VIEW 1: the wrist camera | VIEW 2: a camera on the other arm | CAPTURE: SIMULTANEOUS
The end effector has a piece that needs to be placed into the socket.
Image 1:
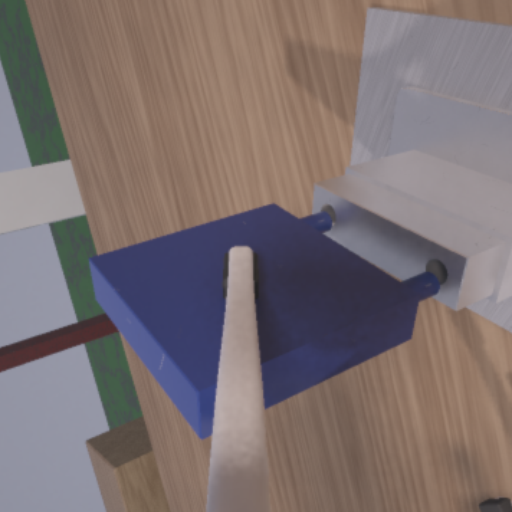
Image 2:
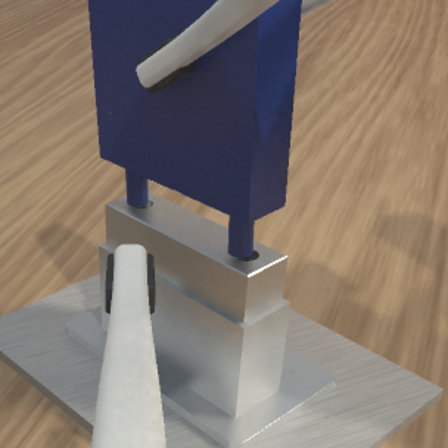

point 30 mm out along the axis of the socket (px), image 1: (305, 265)
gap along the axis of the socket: 0.13 cm
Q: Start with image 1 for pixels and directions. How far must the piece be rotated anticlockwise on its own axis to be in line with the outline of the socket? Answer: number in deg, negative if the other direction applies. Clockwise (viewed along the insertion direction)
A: 1
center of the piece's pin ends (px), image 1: (373, 249)
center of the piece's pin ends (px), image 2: (185, 226)
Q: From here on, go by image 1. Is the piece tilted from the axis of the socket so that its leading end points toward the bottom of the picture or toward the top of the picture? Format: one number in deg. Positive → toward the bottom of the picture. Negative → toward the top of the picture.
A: -1
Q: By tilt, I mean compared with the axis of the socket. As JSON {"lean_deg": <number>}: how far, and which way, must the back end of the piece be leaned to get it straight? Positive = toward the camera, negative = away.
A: {"lean_deg": 2}
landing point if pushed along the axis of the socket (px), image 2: (185, 230)
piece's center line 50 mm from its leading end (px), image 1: (244, 297)
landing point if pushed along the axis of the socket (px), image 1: (376, 248)
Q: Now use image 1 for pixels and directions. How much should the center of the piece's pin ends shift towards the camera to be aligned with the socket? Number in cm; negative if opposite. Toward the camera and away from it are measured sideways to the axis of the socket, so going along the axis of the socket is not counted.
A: 0.13
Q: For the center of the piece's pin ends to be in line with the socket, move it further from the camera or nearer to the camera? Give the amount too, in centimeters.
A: nearer, 0.13 cm
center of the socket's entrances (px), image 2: (190, 227)
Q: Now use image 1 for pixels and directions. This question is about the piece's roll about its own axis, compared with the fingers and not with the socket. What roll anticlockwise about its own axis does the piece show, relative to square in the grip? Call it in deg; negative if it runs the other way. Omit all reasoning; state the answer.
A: -1
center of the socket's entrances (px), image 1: (377, 240)
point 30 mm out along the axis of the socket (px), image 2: (194, 138)
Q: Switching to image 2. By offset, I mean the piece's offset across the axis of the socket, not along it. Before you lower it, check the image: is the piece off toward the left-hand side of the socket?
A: Yes
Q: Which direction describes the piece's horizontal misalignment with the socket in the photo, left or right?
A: Left
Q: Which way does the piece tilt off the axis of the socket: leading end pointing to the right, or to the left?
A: right
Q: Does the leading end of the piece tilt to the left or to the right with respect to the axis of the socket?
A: right
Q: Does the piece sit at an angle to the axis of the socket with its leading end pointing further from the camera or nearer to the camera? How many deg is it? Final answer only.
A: further, 1°
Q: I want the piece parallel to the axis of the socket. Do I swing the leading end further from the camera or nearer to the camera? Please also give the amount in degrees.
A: nearer, 1°
